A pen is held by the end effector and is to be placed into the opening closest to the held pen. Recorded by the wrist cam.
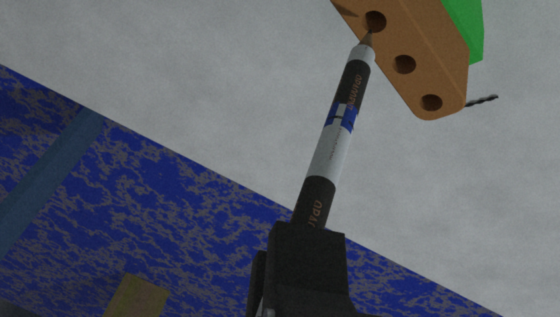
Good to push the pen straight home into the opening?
Yes. It's lined up and straight, so slide it straight in.
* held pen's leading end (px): (370, 30)
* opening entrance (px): (374, 22)
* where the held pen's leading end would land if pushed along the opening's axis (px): (373, 21)
